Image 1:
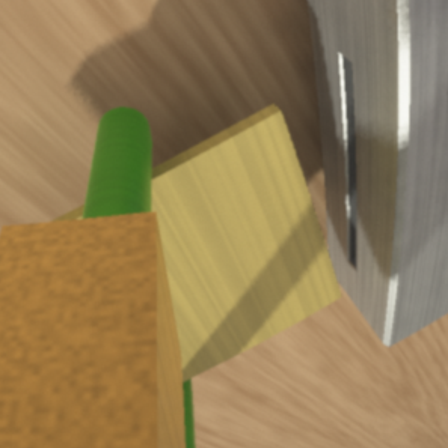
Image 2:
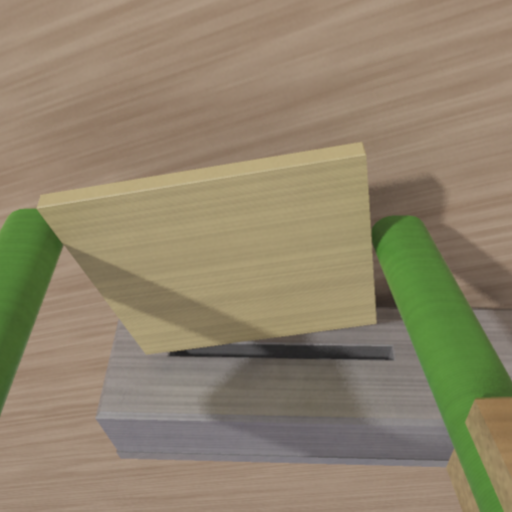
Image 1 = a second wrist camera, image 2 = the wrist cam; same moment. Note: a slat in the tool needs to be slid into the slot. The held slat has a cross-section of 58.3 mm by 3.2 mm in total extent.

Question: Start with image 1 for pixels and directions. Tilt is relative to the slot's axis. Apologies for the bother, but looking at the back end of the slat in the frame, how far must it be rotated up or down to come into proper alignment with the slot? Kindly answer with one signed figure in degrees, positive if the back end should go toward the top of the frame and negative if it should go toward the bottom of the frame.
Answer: +5.8°

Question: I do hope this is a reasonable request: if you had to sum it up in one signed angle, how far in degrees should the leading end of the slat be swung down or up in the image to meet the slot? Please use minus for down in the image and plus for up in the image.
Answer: -5.8°

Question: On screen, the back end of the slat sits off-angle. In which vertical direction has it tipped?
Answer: Down

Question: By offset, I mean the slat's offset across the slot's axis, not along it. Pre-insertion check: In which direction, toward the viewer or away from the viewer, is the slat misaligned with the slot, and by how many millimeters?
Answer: Away from the viewer, 4 mm

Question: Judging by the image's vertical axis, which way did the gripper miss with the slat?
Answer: Down

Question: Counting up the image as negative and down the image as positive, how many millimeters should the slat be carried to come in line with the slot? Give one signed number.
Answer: -4 mm

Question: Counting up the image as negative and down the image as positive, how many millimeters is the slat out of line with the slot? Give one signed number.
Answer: +4 mm

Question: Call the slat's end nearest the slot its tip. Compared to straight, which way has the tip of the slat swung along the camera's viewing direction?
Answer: Toward the camera
